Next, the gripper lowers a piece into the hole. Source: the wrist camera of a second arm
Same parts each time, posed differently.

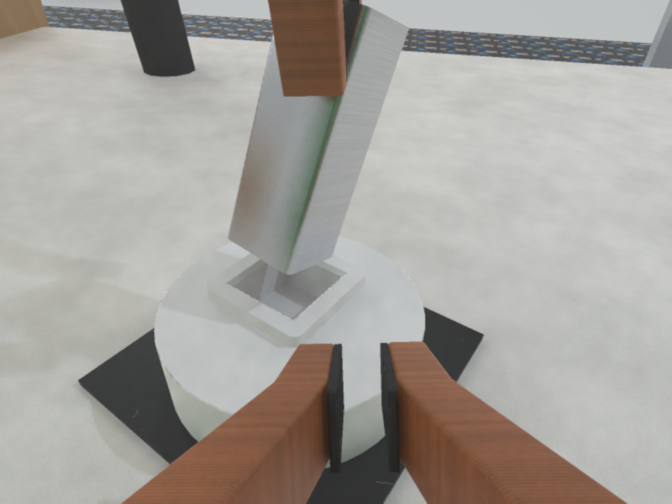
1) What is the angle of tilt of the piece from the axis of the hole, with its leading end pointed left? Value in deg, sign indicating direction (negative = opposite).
17
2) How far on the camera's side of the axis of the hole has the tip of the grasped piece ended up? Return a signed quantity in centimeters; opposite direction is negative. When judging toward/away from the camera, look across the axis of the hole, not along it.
0.1
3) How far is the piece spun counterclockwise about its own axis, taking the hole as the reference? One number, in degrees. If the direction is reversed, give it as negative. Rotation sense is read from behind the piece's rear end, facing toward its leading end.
1
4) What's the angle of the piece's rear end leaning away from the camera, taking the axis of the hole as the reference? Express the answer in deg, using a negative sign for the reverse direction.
9
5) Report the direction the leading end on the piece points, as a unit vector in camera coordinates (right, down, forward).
[-0.30, 0.86, 0.41]

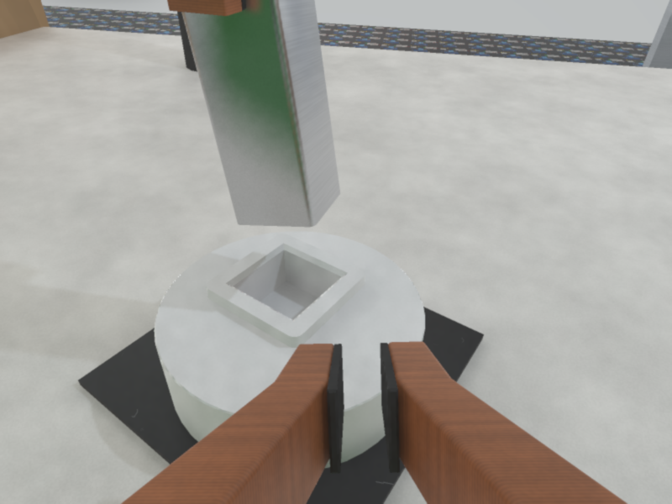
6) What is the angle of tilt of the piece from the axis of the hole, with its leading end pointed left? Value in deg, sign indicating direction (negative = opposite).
-8
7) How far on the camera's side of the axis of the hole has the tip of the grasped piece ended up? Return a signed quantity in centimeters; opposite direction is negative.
-0.3
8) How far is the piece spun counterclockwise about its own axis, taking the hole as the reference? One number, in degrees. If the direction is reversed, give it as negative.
17
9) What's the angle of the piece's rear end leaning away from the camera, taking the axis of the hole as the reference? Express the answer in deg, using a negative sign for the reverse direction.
8
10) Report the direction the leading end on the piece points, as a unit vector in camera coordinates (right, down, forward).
[0.13, 0.86, 0.49]

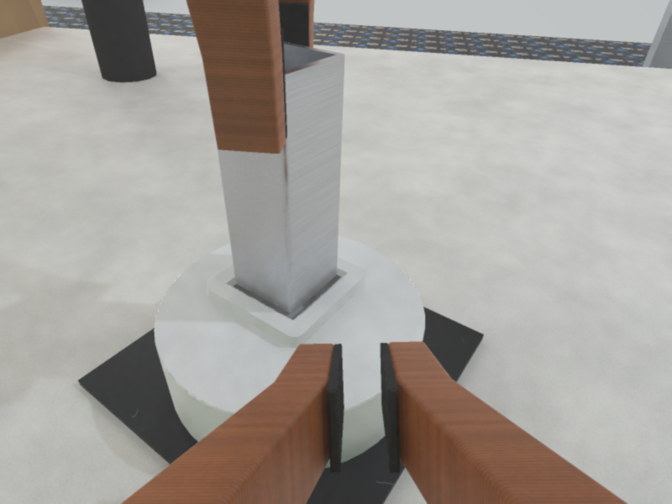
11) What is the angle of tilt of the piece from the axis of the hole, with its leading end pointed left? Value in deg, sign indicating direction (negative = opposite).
0
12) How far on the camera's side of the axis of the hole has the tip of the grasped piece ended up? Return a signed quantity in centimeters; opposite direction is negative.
0.0
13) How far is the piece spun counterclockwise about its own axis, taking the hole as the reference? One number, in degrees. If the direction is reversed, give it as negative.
0
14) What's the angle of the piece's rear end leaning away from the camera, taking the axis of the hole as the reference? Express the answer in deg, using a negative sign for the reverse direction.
0
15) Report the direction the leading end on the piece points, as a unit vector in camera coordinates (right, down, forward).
[-0.03, 0.80, 0.60]

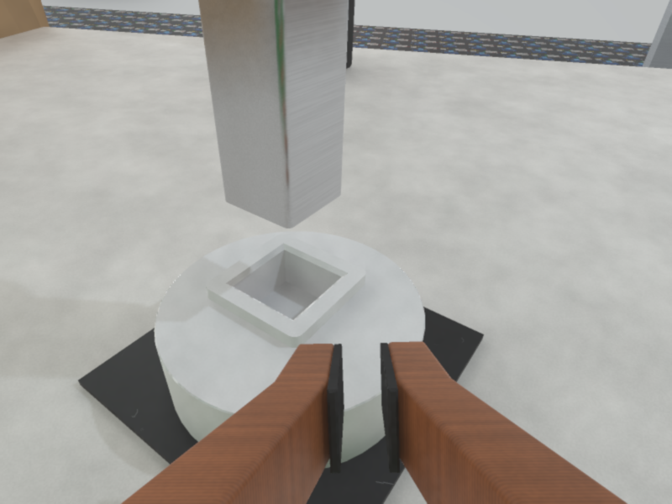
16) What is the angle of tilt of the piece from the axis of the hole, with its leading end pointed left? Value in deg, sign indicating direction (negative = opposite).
0
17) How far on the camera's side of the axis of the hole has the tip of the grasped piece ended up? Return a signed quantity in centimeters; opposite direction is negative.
0.0
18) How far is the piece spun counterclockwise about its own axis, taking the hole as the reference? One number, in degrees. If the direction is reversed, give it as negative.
0
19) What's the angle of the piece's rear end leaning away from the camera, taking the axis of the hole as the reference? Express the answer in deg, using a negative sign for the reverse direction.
0
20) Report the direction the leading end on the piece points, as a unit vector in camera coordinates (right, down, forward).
[-0.03, 0.80, 0.60]
